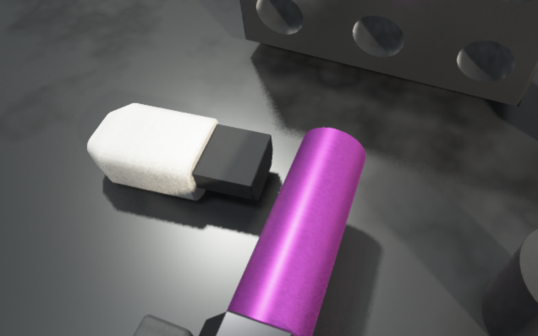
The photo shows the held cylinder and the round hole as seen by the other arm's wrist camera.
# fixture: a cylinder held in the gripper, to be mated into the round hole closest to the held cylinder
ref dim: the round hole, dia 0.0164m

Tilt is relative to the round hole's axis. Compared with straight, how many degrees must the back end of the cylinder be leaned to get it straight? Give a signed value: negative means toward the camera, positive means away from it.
+2°
